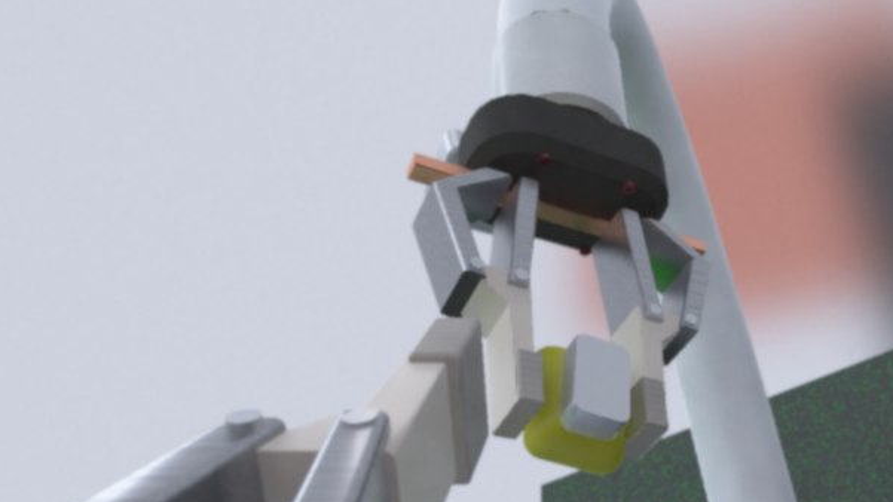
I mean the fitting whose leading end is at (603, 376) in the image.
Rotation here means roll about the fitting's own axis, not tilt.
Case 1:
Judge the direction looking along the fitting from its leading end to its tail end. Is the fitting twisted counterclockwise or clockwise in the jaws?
clockwise
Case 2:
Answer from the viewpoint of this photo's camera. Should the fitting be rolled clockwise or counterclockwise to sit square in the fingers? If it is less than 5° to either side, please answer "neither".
counterclockwise
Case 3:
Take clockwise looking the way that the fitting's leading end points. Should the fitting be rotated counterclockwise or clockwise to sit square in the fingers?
clockwise
